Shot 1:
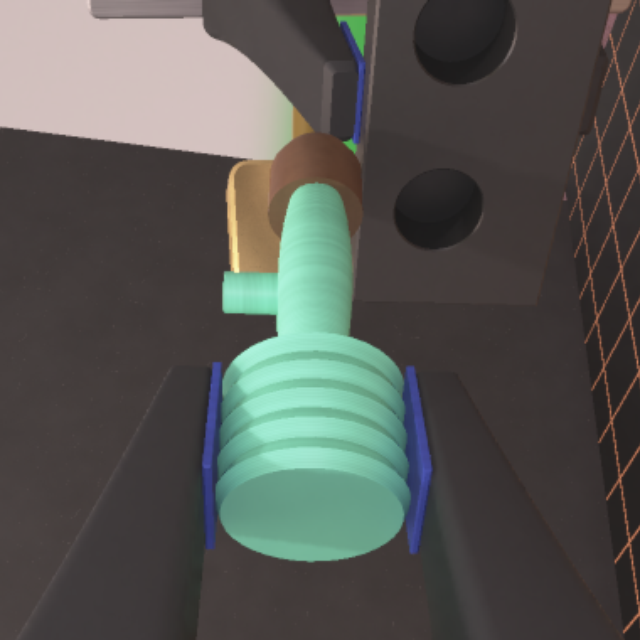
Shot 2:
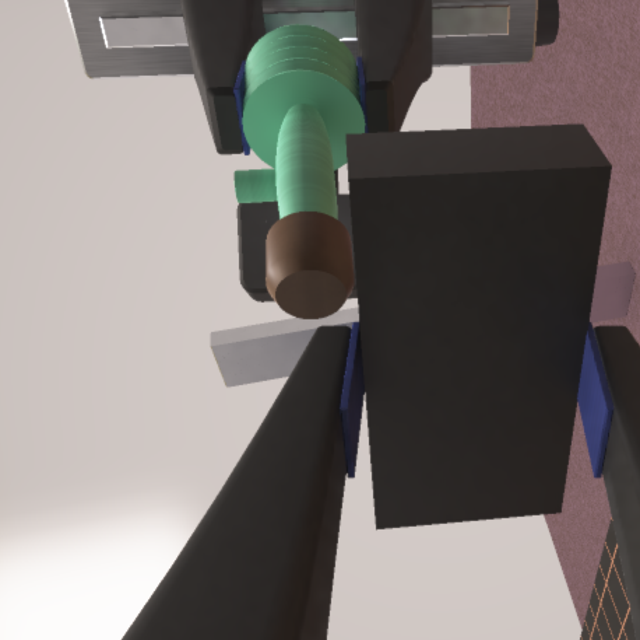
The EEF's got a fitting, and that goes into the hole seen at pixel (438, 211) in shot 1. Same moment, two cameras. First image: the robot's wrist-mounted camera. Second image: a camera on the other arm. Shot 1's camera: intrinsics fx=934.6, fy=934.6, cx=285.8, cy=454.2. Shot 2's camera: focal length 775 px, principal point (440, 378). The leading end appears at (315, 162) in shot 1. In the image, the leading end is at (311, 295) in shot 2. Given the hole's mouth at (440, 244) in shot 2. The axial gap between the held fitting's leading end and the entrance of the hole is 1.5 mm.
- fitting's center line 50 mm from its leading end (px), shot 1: (313, 396)
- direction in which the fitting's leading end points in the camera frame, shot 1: [0.03, -0.83, 0.56]
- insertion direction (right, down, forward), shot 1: [0.00, -0.68, 0.73]
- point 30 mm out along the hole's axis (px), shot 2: (422, 169)
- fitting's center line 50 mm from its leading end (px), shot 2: (304, 125)
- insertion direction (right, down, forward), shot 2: [0.12, 0.62, -0.77]
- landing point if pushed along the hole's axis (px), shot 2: (310, 300)
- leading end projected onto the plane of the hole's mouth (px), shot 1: (315, 158)
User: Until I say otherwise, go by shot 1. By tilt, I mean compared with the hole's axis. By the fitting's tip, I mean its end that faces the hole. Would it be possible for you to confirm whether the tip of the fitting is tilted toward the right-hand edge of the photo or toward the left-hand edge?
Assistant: It is tilted toward the right-hand edge.
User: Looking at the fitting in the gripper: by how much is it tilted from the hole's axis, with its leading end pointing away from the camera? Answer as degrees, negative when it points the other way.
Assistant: -13
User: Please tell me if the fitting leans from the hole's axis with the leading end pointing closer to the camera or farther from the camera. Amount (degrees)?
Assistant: closer, 13°
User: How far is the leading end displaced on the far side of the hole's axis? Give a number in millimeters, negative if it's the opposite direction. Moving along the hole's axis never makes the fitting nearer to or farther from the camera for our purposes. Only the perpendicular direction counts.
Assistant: -14.0
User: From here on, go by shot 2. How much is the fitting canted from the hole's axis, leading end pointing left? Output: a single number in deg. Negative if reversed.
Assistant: -1
